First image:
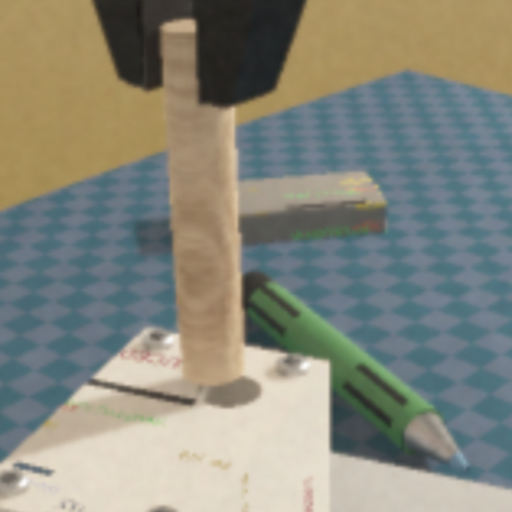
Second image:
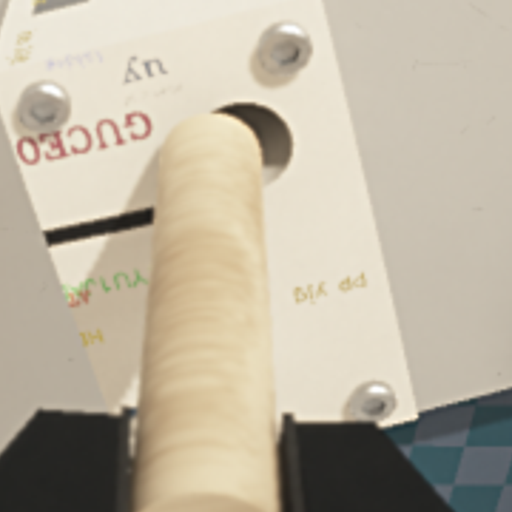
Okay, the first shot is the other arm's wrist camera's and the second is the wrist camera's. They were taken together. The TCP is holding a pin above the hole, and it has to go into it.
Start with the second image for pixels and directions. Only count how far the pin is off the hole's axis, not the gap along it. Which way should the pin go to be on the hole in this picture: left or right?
right
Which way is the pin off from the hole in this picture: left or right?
left
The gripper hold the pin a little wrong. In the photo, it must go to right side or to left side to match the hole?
Right side
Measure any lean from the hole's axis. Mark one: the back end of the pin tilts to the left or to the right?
left
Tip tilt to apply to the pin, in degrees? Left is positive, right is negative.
+1.7°
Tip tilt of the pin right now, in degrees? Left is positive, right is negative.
-1.7°
